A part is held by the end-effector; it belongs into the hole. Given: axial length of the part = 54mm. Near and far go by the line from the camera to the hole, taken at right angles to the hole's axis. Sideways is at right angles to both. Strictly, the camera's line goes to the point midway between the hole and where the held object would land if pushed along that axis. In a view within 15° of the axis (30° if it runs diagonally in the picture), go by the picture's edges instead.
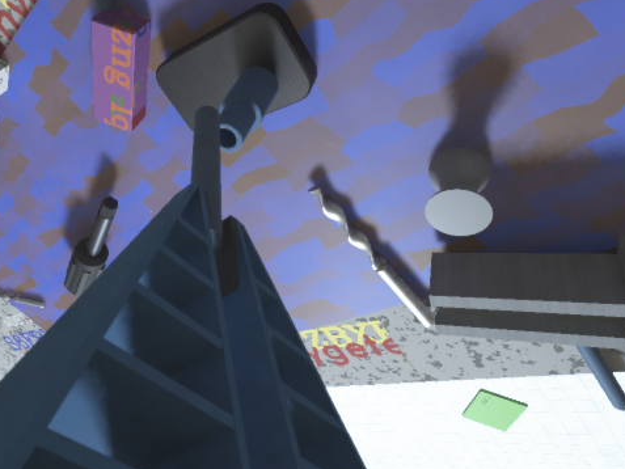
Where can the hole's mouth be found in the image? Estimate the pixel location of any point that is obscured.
(225, 138)
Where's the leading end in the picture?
(207, 116)
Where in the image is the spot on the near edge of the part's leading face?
(212, 106)
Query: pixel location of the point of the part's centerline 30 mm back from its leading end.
(206, 175)
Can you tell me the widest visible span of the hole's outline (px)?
23 px
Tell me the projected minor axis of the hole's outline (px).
17 px
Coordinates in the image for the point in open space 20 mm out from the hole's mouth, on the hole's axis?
(203, 173)
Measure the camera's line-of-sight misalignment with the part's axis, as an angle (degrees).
30 degrees
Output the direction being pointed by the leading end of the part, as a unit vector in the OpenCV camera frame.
[-0.01, -0.57, 0.82]
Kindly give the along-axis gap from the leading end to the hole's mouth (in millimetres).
13.7 mm
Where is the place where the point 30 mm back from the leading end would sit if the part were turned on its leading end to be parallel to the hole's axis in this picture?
(164, 176)
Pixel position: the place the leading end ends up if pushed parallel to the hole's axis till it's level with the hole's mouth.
(222, 94)
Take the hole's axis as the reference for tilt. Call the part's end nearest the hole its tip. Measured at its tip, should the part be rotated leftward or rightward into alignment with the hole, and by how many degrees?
Rightward, 17°
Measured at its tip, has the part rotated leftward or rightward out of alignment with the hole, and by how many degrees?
Leftward, 17°
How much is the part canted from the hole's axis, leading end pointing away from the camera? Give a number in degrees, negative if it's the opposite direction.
14
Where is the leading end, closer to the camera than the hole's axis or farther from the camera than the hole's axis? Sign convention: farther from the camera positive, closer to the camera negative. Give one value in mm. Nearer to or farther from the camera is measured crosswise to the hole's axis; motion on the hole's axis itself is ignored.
-14.8
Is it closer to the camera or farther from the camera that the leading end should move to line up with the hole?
Farther
